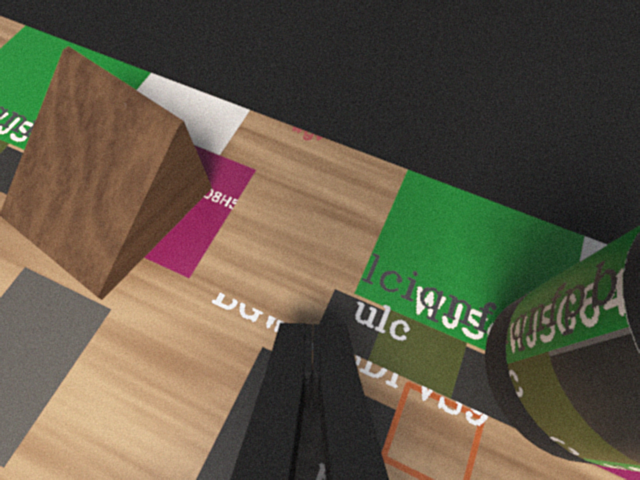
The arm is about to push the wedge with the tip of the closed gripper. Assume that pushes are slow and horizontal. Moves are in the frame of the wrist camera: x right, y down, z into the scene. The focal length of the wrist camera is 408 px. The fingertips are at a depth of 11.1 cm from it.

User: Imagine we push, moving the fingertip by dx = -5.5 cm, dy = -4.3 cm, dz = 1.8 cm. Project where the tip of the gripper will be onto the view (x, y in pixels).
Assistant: (141, 191)

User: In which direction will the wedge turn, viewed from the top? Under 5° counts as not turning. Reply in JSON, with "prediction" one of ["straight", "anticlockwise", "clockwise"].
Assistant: {"prediction": "straight"}
